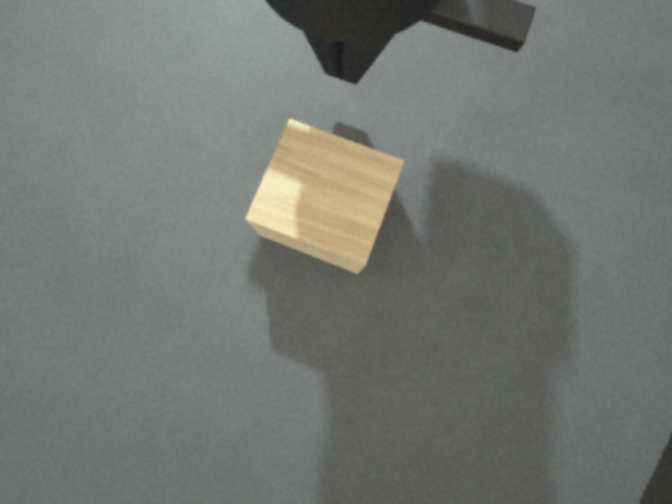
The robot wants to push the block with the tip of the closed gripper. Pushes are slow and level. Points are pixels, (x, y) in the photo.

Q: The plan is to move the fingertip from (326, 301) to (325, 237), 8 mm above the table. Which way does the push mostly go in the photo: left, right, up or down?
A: up

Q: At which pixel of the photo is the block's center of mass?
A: (325, 200)

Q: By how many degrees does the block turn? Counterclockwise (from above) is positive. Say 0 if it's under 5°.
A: 0
